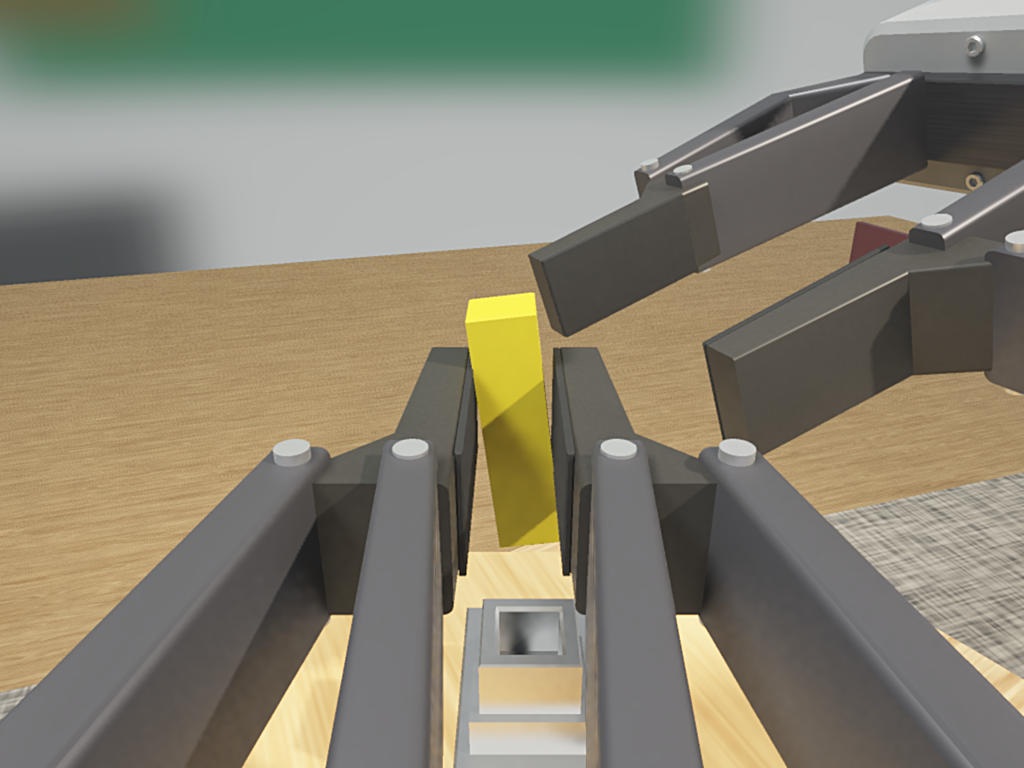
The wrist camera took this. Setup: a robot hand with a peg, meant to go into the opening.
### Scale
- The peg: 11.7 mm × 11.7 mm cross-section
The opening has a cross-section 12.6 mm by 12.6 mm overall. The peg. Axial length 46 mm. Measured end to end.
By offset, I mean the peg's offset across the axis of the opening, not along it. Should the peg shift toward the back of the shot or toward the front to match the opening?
Toward the front
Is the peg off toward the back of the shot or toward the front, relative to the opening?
Toward the back
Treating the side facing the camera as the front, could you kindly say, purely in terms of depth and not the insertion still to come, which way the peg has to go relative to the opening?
Toward the front
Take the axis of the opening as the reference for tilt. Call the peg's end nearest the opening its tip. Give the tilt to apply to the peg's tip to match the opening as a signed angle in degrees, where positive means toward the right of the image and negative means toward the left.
-6.8°
